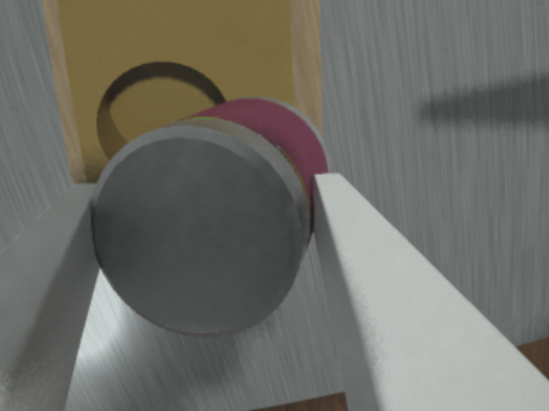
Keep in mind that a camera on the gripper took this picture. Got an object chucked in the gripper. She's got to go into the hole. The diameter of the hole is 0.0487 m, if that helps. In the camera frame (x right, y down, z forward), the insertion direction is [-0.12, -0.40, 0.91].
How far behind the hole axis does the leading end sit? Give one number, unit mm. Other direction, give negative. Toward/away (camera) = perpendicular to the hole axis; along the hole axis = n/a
-3.3
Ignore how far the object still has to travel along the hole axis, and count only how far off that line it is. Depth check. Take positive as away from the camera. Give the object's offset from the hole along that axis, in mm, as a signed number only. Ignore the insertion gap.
-3.3
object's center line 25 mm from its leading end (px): (238, 187)
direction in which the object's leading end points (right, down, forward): [0.14, -0.16, 0.98]
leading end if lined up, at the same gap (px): (153, 174)
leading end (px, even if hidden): (257, 168)
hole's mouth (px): (163, 127)
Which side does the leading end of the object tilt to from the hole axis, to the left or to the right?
right
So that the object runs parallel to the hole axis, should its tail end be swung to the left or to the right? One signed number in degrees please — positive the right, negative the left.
15.7
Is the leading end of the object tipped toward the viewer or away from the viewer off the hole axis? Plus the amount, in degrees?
13.1 deg away
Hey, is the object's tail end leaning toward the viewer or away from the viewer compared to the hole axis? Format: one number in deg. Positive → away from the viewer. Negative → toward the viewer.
-13.1
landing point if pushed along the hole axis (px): (251, 122)
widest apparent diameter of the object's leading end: 133 px
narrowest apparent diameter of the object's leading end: 127 px
